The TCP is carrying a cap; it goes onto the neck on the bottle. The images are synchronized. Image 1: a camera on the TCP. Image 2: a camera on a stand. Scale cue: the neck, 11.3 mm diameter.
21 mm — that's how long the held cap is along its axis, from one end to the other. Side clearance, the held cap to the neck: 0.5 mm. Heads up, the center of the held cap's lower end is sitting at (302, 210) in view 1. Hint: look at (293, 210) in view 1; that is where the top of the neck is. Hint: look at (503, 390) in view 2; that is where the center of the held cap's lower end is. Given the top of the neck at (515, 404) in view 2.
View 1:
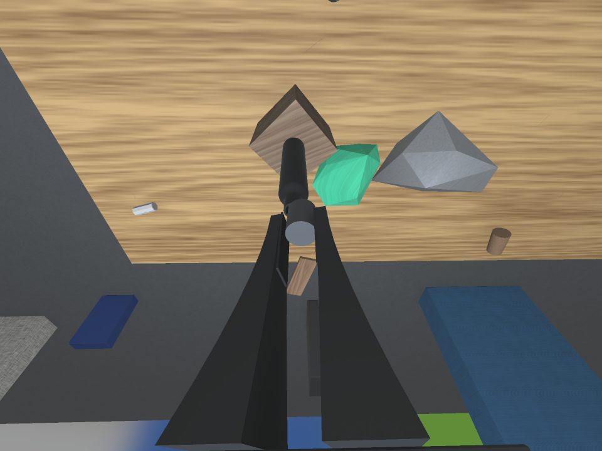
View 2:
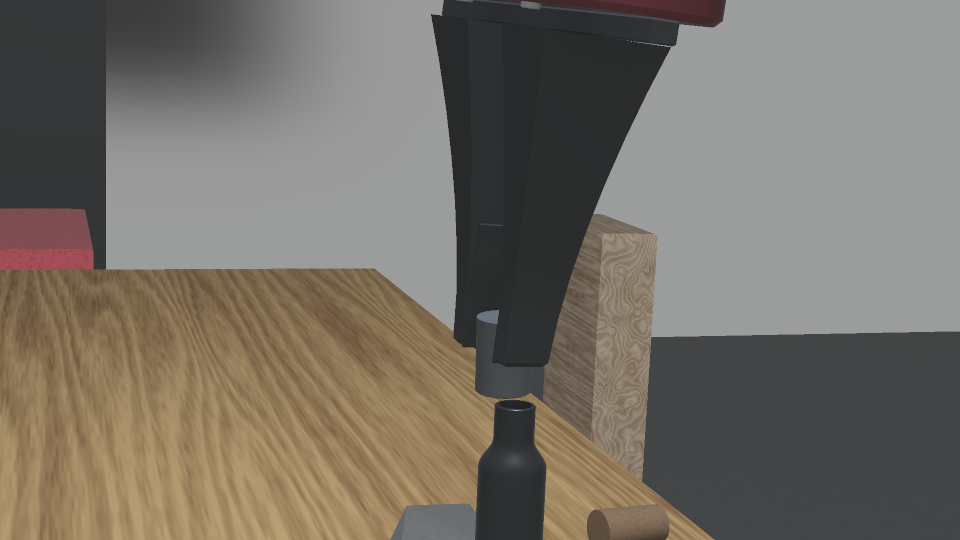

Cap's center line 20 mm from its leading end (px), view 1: (301, 232)
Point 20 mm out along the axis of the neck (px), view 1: (293, 233)
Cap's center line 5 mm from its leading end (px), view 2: (503, 373)
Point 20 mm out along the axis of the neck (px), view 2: (518, 333)
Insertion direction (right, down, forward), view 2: [-0.04, 0.99, 0.16]
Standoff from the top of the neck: 2.9 mm
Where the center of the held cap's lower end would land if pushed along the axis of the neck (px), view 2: (502, 400)
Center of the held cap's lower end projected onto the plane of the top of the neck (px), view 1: (302, 207)

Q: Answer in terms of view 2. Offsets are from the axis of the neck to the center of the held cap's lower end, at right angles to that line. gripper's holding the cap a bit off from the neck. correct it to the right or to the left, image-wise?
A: to the right

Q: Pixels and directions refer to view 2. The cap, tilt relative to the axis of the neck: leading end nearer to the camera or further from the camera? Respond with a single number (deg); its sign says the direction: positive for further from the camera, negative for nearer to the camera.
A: +3

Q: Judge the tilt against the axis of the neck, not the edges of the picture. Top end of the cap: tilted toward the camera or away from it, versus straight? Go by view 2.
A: Toward

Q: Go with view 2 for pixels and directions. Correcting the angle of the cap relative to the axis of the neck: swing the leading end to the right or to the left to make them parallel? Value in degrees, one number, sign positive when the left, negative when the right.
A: +1

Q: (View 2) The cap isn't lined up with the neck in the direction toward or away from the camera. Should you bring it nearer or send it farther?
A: Nearer

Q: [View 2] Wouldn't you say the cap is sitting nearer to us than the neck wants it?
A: No
